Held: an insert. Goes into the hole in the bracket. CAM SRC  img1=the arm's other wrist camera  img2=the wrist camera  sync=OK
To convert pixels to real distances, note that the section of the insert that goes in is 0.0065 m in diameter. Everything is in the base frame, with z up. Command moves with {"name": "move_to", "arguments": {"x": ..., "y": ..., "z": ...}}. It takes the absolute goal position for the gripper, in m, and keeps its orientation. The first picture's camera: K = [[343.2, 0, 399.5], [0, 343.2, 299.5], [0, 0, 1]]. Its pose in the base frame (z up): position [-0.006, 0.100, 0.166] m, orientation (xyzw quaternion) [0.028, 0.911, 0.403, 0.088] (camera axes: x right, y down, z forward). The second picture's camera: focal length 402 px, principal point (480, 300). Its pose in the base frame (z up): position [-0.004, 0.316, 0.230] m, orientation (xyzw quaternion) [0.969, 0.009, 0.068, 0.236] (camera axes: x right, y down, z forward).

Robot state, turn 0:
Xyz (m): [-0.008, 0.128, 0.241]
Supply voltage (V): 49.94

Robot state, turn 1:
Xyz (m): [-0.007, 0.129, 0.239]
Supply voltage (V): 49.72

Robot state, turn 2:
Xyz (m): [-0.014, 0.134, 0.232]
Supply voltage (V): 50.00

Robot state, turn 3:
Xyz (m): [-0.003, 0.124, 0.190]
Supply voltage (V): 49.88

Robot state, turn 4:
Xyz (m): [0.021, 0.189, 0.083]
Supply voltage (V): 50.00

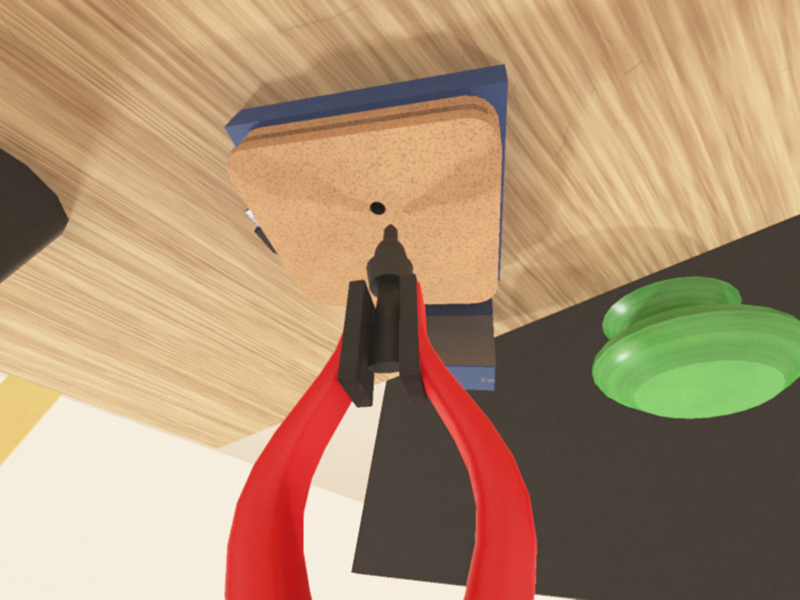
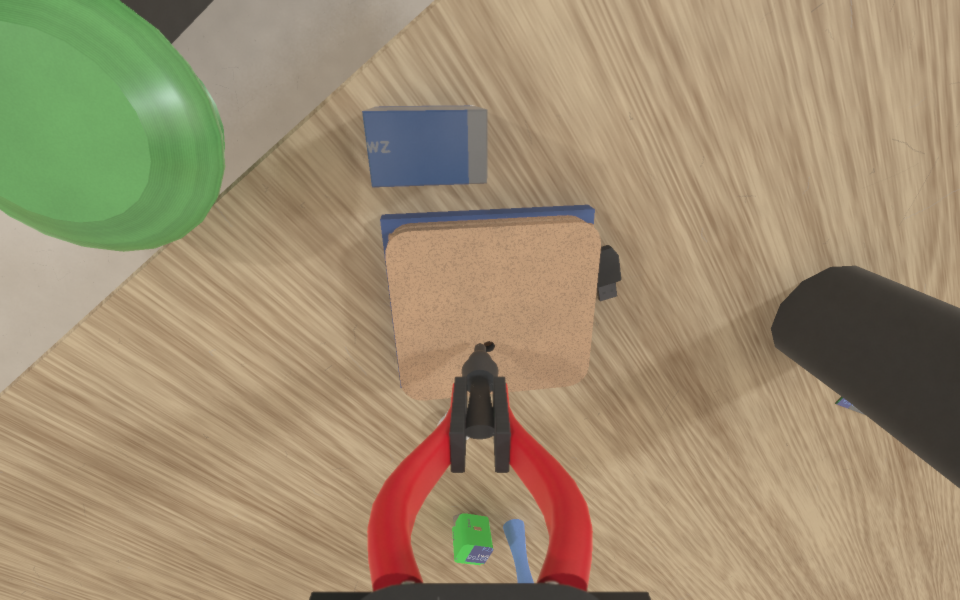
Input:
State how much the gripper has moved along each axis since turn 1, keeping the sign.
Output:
[0.028, 0.060, -0.156]

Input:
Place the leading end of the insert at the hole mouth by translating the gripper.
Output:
{"name": "move_to", "arguments": {"x": 0.027, "y": 0.184, "z": 0.077}}

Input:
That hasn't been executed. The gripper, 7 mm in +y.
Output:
{"name": "move_to", "arguments": {"x": 0.021, "y": 0.196, "z": 0.083}}
